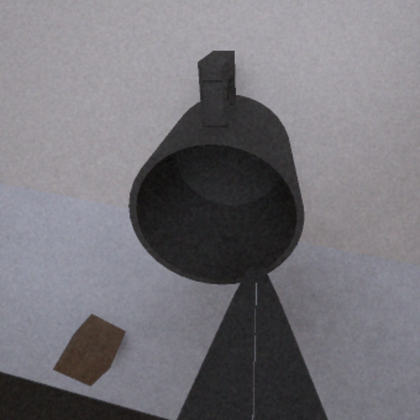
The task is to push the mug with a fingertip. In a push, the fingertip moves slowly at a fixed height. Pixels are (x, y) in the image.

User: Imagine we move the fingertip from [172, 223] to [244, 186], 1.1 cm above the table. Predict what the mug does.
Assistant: It slides, and turns counterclockwise by about 45° (seen from above).
